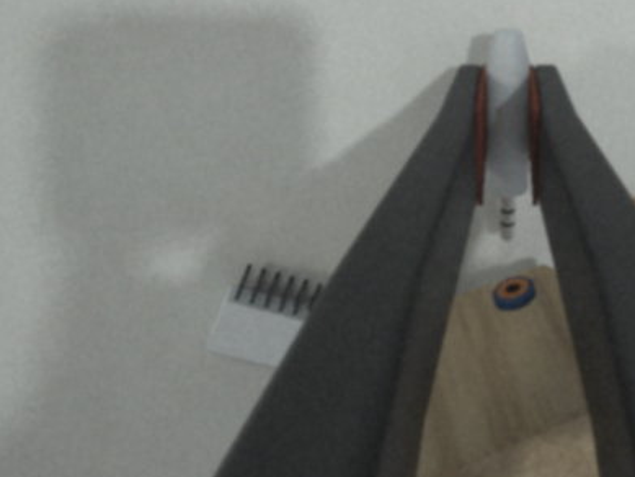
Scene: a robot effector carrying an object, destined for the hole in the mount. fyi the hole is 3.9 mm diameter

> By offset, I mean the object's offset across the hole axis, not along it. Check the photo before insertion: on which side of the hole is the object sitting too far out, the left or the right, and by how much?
The right, 1.9 mm

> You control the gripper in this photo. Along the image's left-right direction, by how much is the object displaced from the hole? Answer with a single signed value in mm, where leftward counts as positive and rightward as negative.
-1.9 mm

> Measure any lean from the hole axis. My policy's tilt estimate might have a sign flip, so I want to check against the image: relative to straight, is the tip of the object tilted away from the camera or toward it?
The tip is tilted away from the camera.

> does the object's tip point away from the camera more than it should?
yes

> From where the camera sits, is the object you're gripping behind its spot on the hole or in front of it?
Behind

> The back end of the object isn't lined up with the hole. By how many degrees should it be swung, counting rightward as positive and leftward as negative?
-13°

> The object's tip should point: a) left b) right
b
